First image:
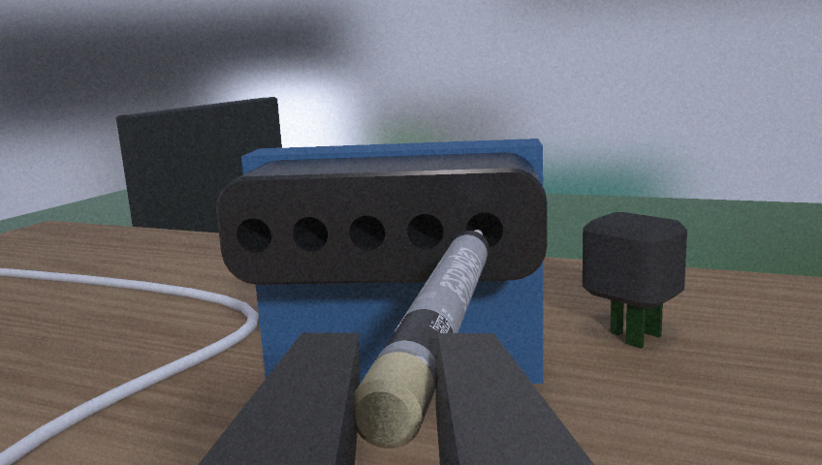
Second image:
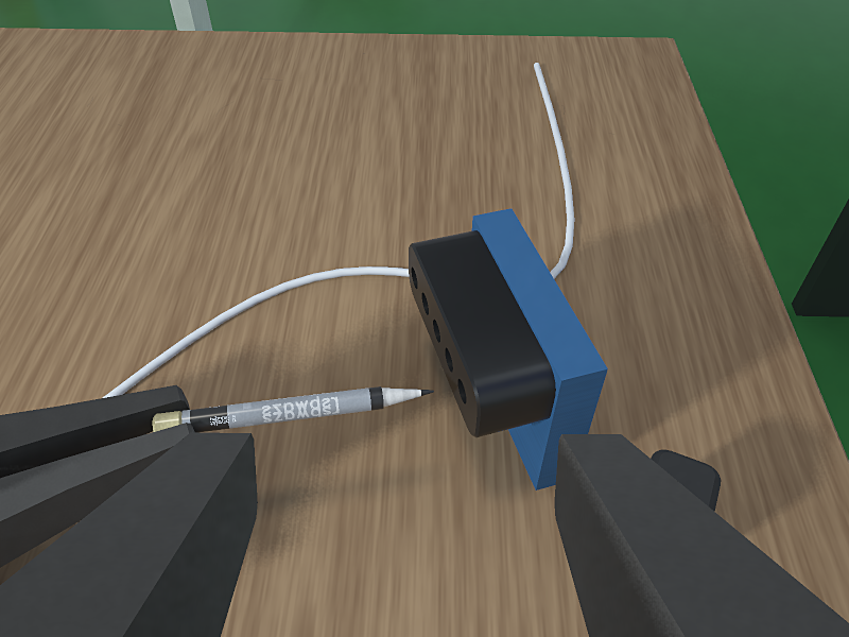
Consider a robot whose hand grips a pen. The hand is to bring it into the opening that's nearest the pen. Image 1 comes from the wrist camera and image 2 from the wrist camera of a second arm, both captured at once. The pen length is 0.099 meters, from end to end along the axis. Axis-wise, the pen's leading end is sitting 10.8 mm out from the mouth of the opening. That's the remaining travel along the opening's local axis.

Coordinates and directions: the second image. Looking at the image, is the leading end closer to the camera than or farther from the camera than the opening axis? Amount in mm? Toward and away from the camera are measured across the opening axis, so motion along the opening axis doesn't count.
1 mm closer
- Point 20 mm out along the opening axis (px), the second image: (410, 404)

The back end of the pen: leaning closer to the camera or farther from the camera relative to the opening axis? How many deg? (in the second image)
1.2 deg farther
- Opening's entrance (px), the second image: (462, 391)
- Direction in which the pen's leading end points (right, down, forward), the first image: [0.20, -0.20, 0.96]
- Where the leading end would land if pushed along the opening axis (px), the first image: (479, 220)
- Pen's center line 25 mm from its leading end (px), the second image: (366, 399)
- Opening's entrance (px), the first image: (484, 230)
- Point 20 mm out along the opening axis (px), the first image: (485, 251)

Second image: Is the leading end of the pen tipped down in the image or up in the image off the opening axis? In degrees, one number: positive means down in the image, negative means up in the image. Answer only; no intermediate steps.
6.6

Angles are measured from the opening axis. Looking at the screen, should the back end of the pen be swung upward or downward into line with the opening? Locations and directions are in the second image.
downward
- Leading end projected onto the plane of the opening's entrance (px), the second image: (461, 384)

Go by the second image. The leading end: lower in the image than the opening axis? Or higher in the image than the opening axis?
Higher

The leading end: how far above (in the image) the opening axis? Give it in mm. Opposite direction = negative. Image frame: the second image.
3
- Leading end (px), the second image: (433, 391)
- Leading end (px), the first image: (479, 230)
